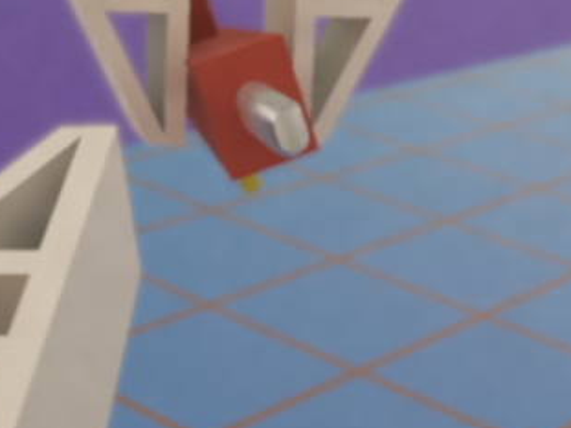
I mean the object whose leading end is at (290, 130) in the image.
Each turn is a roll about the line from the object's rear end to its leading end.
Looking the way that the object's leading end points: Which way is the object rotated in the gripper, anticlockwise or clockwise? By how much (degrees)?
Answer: Clockwise, 20 degrees
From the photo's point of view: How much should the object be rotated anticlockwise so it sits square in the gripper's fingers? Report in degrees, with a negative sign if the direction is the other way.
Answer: -20
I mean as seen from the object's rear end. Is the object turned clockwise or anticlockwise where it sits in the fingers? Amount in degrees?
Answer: Clockwise, 20 degrees
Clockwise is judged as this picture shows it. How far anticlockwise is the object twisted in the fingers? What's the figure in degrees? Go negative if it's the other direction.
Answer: 20
